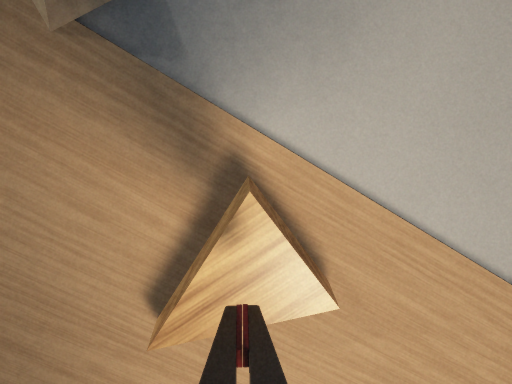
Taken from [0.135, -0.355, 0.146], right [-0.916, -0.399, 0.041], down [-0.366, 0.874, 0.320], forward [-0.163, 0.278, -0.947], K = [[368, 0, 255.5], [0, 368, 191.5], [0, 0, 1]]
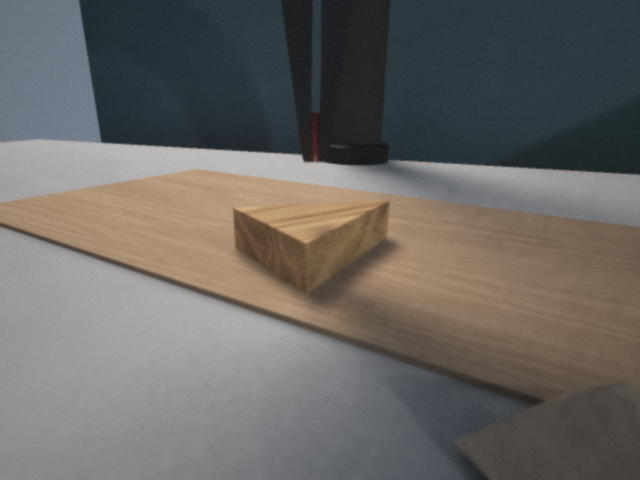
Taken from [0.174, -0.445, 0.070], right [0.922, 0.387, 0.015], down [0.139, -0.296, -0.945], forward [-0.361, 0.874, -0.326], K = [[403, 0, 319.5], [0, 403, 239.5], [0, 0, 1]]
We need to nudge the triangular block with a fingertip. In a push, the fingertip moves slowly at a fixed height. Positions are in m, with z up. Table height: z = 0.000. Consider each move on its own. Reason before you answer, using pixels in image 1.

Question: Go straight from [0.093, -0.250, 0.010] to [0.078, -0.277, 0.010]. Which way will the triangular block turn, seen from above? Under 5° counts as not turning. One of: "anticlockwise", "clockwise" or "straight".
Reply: Center of mass: [244, 274]
Path: [237, 333] to [292, 296]
Looking along the push, its line passes 0.022 m right of the center of mass.
Pushing on the right turns it counterclockwise.
Answer: anticlockwise

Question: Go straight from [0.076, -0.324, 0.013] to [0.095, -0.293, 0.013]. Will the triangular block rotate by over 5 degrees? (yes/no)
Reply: Center of mass: [244, 274]
Path: [349, 209] to [273, 258]
The line of the push goes through the center of mass.
That leaves almost no lever to turn it.
Answer: no
